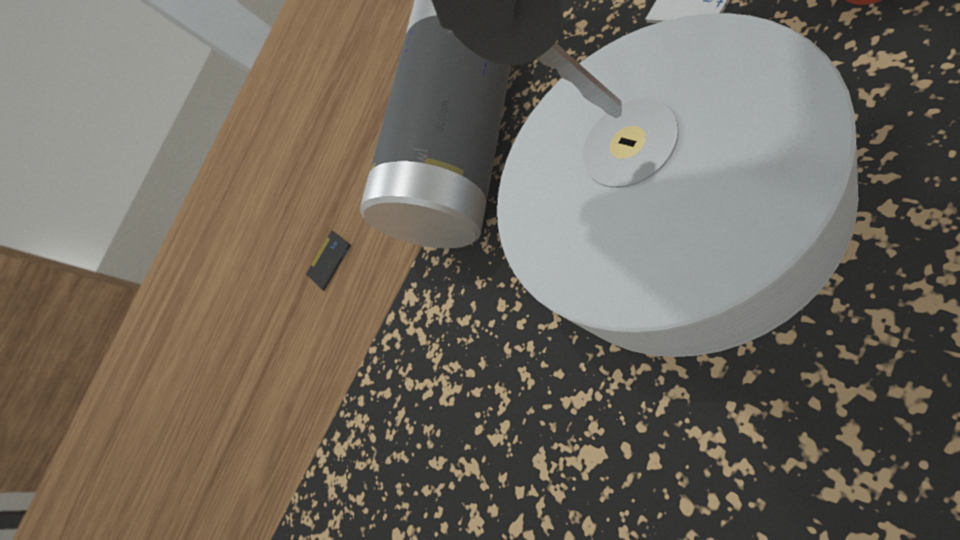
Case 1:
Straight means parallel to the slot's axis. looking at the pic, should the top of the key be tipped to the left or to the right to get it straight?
right
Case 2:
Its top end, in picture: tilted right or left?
left
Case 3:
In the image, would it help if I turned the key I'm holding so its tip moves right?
No
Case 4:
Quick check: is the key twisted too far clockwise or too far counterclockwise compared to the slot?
counterclockwise
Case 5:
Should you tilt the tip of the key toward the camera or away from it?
away
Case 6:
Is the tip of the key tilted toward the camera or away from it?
toward
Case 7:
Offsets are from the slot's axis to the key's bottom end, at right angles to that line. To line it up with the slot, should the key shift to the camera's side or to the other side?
the other side
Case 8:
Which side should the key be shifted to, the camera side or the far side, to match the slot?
The far side, 5 mm.
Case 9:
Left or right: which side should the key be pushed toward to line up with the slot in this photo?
left
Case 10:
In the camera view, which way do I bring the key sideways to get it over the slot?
To the left
